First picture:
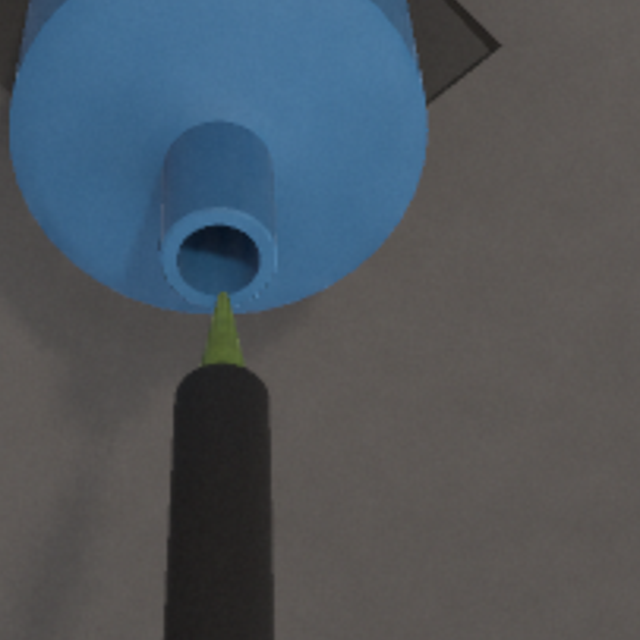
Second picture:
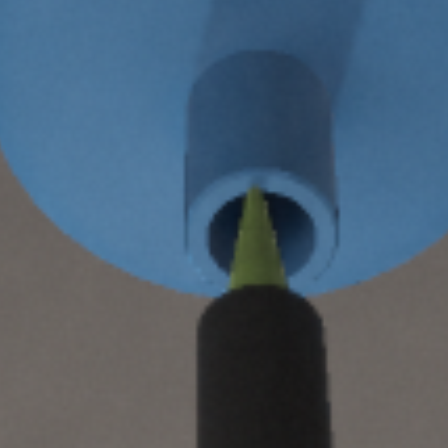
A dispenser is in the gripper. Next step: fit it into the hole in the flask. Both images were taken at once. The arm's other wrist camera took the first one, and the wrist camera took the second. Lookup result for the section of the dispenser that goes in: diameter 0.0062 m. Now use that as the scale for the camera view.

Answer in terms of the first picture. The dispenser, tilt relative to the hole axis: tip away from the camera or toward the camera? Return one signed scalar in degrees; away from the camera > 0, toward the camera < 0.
0
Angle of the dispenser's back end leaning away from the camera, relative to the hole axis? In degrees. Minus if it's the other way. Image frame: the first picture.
0
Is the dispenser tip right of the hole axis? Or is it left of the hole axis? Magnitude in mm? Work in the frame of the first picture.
Right, 0.5 mm
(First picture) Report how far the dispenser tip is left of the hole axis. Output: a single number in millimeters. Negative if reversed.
-0.5
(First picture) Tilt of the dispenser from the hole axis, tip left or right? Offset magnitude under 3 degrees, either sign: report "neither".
neither
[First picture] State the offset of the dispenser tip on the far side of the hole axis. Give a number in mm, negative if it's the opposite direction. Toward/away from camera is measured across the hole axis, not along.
4.7
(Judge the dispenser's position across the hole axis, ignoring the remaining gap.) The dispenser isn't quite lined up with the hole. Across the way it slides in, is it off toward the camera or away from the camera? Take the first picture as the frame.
away
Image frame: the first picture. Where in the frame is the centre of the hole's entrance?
[218, 260]
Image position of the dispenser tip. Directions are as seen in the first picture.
[223, 296]
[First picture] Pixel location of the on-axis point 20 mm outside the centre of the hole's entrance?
[218, 362]
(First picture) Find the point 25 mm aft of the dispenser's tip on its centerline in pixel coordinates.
[221, 426]
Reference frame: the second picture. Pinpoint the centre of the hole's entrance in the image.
[261, 238]
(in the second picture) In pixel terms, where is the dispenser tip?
[254, 192]
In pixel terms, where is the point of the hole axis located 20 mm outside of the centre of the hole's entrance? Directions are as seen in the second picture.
[264, 377]
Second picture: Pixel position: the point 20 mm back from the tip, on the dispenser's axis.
[260, 331]
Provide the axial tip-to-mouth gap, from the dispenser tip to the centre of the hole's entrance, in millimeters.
0.2 mm
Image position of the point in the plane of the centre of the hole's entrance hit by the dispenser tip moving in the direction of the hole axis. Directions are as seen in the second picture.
[254, 191]
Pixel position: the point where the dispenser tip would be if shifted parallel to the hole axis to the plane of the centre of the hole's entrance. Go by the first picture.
[223, 295]
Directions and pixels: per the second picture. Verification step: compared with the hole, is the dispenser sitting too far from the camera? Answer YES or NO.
NO
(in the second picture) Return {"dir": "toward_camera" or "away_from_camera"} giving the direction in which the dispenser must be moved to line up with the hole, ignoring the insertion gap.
{"dir": "away_from_camera"}
